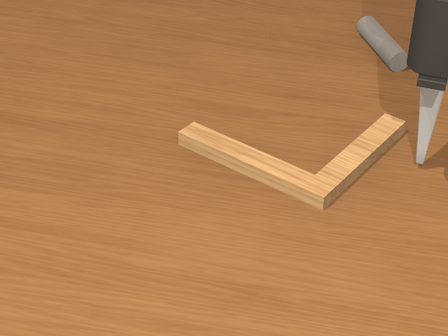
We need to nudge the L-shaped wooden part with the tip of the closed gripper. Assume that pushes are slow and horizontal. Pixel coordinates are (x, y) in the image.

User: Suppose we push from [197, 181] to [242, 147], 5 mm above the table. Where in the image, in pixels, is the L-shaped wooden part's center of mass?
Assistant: [303, 158]

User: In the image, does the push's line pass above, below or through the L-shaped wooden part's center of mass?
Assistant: Above it

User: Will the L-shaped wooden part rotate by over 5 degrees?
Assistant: Yes.
